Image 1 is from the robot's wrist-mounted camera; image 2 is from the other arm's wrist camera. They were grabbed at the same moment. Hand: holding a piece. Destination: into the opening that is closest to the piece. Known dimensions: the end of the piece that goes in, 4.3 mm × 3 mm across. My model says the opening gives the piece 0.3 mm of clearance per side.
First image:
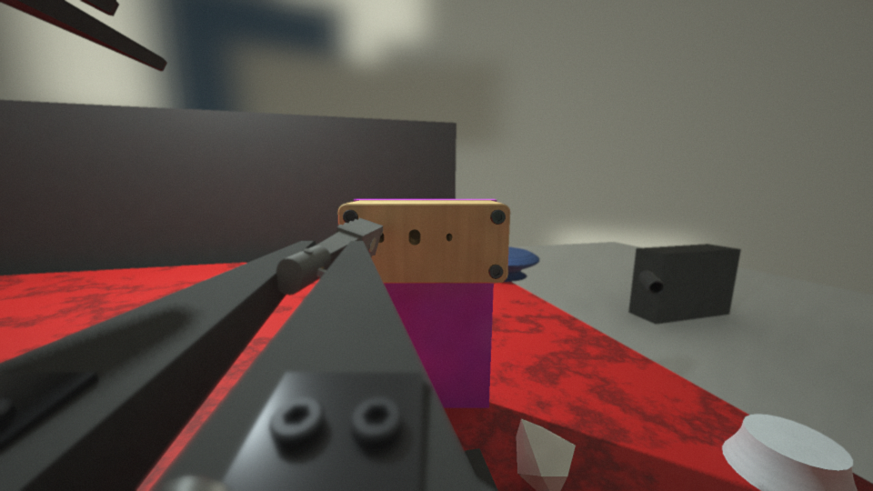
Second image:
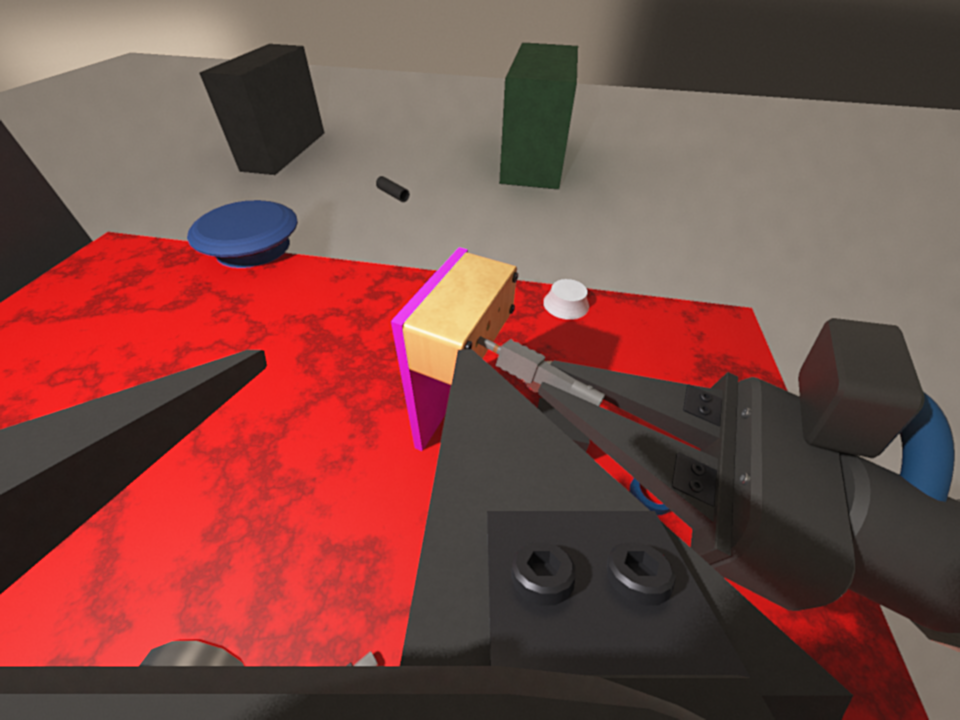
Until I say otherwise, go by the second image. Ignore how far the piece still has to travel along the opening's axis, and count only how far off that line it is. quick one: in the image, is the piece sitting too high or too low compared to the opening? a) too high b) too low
a
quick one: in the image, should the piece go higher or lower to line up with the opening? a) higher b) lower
b
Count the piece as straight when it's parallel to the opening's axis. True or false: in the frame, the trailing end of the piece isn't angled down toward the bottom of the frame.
False
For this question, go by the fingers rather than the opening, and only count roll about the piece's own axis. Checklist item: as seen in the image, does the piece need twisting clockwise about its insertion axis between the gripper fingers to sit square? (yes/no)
No
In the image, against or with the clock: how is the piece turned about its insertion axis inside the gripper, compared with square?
with the clock
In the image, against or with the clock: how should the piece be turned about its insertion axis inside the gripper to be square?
against the clock
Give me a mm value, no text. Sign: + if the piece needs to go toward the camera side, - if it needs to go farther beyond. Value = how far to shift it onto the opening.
-2.2
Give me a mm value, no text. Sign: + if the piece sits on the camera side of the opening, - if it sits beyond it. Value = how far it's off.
2.2
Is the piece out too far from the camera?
No
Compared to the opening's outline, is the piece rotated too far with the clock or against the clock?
with
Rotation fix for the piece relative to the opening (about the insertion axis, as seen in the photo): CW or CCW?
CCW
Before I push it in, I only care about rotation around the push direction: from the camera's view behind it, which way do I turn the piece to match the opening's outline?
Counterclockwise
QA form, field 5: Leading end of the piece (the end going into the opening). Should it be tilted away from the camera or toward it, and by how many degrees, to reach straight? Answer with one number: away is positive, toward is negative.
-5°
